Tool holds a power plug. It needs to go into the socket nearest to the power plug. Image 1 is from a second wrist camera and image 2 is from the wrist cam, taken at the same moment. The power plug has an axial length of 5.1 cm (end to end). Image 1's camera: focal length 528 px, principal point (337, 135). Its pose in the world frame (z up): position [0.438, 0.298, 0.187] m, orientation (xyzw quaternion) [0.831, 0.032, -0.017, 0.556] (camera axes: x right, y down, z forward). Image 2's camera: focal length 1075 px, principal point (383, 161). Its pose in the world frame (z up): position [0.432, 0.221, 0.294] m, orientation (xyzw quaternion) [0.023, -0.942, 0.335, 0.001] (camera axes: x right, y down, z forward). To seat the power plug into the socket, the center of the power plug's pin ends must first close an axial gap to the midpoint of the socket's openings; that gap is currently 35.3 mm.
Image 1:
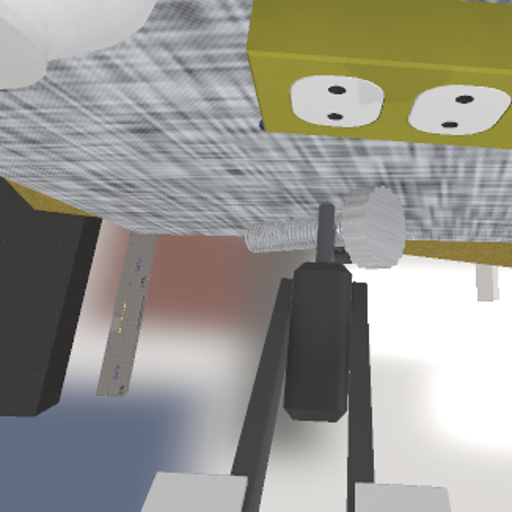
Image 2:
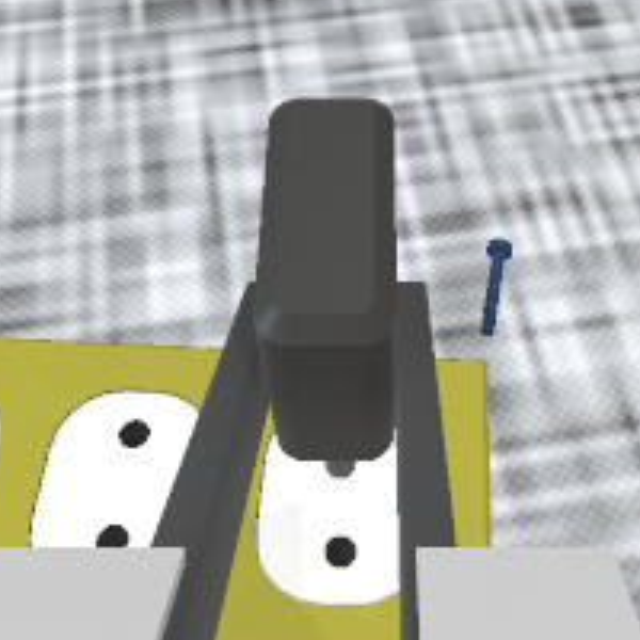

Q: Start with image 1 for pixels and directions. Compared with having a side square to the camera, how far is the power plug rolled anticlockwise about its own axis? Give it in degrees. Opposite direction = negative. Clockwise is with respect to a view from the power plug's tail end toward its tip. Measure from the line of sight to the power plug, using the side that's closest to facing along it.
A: 2.2

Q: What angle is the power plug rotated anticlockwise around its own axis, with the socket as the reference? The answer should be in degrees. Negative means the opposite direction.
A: 2.5

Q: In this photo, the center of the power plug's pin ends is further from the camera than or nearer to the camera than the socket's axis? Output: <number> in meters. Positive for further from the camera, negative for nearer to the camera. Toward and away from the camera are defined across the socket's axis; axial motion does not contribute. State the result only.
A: 0.000

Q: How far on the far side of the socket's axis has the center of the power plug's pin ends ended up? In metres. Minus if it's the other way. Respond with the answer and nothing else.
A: 0.000

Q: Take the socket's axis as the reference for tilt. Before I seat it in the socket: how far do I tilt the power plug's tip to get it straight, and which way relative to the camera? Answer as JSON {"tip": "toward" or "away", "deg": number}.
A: {"tip": "toward", "deg": 2.0}

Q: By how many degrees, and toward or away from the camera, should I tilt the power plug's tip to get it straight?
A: 2.0 degrees, toward the camera.
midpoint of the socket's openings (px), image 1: (336, 104)
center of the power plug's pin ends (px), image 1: (328, 214)
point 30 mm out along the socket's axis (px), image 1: (329, 196)
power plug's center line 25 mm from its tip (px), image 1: (323, 305)
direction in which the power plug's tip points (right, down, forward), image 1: [0.05, -0.91, 0.41]
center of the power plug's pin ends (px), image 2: (342, 402)
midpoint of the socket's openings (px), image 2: (344, 496)
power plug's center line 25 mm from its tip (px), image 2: (336, 318)
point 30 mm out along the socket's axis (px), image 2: (342, 418)
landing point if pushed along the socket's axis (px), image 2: (344, 496)
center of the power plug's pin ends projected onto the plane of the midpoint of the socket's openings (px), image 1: (335, 104)
